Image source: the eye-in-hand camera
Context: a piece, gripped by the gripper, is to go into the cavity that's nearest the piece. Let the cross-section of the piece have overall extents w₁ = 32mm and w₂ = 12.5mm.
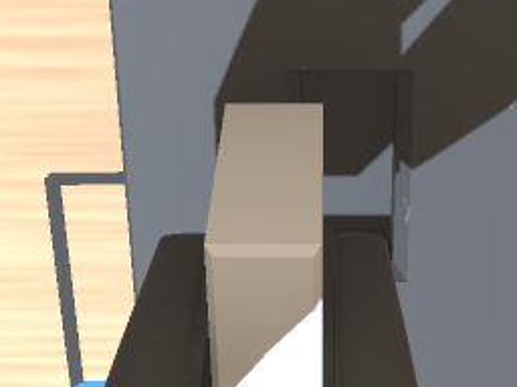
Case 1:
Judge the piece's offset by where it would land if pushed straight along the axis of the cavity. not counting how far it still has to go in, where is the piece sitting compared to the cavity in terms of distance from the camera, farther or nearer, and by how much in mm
nearer, 2.6 mm

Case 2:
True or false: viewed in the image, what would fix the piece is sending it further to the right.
True

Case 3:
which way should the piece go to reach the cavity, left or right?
right
